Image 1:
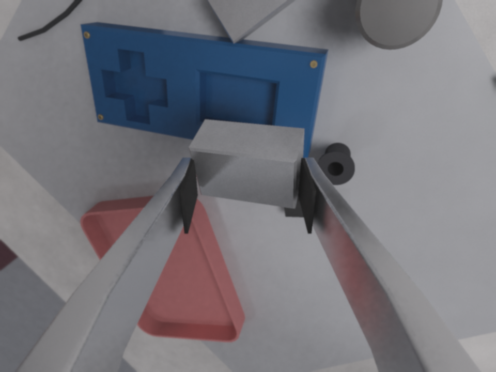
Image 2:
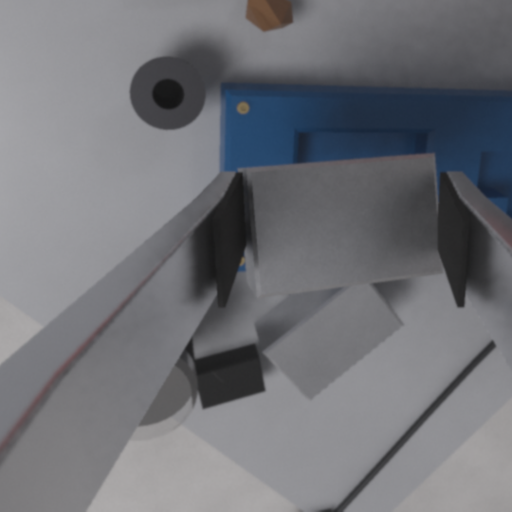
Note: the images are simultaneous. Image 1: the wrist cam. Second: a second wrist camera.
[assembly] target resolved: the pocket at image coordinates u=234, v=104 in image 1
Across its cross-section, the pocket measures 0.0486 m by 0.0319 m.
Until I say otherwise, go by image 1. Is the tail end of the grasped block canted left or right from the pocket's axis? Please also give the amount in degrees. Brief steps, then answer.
Leading end at [255, 148]
20 mm back along its center line: [244, 176]
If it were straight, that would be at [243, 165]
The difference has a component of 0.5 px right
At about 2.16 px/mm, that's 0.5 / 2.16 = 0.2 mm
Its tail end leans asin(0.2 / 20) = 1° that way, so its leading end points left
=> 1 deg right
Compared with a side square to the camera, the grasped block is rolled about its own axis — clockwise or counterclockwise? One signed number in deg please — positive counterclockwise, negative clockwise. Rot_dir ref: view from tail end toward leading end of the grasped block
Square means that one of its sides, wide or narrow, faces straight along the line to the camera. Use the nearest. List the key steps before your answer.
Across its leading end, its midline runs from [212, 143] to [301, 153]
Square to the camera, that would run from [212, 131] to [298, 164]
So it's rolled about 19° counterclockwise
=> 19
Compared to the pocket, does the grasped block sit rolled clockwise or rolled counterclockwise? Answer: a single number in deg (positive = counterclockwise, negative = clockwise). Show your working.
Across its leading end, its midline runs from [212, 143] to [301, 153]
Matched to the pocket, that would run from [212, 140] to [301, 155]
So it's rolled about 4° counterclockwise
=> 4
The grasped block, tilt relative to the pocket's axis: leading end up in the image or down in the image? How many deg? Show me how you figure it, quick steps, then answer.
Leading end at [255, 148]
20 mm back along its center line: [244, 176]
If it were straight, that would be at [243, 165]
The difference has a component of 10.8 px down in the image
At about 1.97 px/mm, that's 10.8 / 1.97 = 5.5 mm
Its tail end leans asin(5.5 / 20) = 16° that way, so its leading end points up in the image
=> 16 deg up
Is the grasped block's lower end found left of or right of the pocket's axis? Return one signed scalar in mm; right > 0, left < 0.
26.2
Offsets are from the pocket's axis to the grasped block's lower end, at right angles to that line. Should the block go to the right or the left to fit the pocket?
It should go to the left.
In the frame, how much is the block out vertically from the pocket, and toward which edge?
5.4 mm, toward the bottom edge
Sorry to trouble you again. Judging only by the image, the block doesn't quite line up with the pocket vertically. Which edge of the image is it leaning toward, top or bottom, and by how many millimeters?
Bottom, 5.4 mm
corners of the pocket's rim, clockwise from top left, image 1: [198, 72], [276, 84], [270, 135], [198, 122]
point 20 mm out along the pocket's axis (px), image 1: [224, 114]
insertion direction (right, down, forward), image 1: [0.28, -0.49, 0.83]
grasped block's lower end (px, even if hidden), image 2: [327, 216]
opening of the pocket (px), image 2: [363, 177]
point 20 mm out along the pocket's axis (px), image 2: [382, 194]
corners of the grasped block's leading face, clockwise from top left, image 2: [241, 171], [400, 158], [408, 257], [249, 277]
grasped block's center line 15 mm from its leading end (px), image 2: [341, 220]
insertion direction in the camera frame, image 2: [-0.28, -0.27, 0.92]
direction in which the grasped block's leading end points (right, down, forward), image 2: [-0.26, 0.00, 0.97]
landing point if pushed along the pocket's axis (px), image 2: [291, 168]
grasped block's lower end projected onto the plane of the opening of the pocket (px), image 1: [276, 116]
